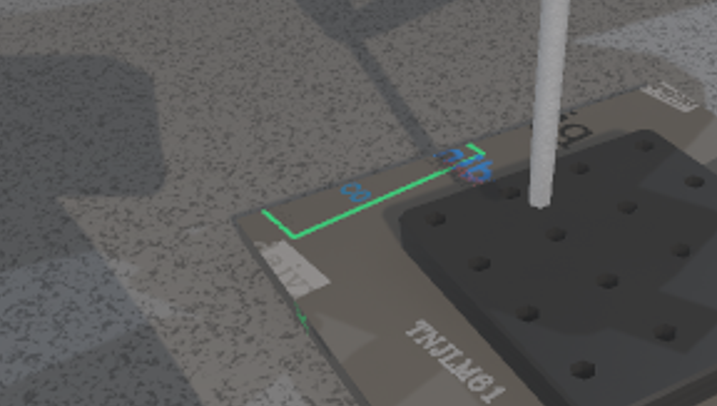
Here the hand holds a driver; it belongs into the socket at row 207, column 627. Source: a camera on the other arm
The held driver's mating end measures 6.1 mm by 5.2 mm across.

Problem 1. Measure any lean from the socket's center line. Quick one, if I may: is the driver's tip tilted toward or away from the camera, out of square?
Away

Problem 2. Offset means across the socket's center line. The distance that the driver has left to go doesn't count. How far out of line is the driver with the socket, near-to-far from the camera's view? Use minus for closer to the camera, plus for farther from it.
-24 mm

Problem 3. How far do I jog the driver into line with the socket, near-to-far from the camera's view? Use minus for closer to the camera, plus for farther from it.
+24 mm

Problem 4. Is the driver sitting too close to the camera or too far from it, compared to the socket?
Too close

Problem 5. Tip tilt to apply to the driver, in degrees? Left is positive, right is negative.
-3°

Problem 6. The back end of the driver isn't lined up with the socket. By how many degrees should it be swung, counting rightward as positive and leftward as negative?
-3°

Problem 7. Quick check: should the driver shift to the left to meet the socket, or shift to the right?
It should shift to the right.

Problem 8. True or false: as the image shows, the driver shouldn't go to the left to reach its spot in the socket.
True

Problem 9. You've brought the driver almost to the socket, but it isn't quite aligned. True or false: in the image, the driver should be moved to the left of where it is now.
False
